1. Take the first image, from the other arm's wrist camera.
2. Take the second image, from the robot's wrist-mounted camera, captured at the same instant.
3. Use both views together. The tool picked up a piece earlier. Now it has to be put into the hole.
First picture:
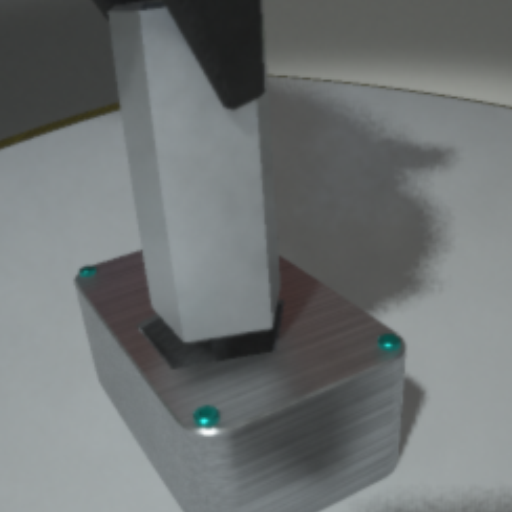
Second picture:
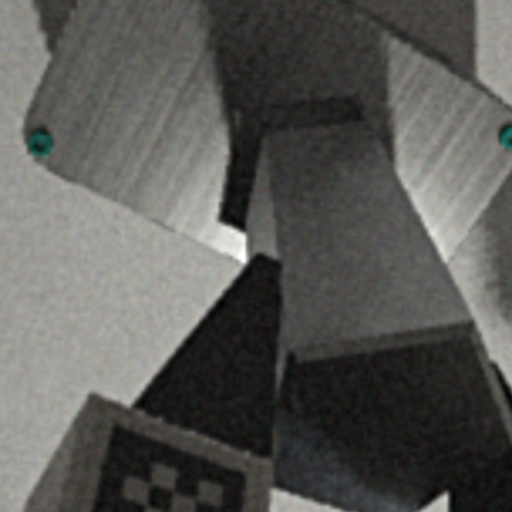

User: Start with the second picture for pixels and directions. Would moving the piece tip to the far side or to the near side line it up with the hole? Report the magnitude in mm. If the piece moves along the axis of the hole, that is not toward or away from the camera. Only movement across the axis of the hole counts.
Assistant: 1.1 mm to the near side
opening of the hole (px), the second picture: x=306, y=180
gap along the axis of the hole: 4.9 mm
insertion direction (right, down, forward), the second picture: [-0.17, -0.43, 0.89]
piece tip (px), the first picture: x=220, y=310

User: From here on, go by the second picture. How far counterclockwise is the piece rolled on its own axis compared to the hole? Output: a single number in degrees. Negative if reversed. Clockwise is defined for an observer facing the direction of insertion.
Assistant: 0

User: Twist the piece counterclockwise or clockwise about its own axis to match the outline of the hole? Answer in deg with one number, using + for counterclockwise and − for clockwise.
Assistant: 0
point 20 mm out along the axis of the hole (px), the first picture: x=205, y=252
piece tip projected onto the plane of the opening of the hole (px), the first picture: x=222, y=327
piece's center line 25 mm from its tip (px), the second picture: x=337, y=246
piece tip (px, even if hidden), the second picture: x=322, y=190
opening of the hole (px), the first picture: x=214, y=324
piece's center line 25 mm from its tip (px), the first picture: x=209, y=215
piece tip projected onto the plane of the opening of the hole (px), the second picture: x=320, y=181
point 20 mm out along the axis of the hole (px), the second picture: x=316, y=220
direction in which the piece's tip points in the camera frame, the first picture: [0.05, 0.81, 0.59]

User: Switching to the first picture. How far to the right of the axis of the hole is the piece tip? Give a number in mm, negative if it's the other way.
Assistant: +1.9

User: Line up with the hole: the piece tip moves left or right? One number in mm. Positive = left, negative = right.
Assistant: +1.9

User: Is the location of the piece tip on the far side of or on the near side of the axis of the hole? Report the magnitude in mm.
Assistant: 2.0 mm to the near side
